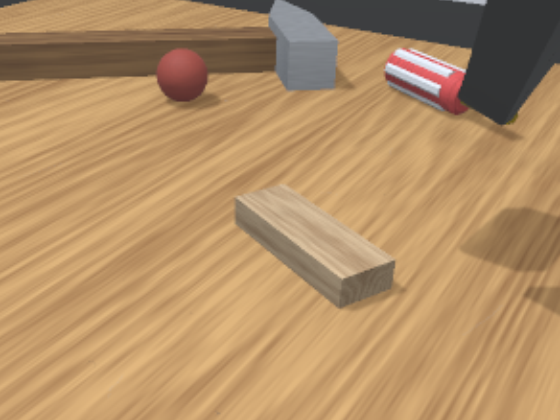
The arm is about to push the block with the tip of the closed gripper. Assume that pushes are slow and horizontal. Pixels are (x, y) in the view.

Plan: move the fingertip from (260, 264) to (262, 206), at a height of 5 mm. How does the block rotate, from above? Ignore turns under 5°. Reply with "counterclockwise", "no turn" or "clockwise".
clockwise
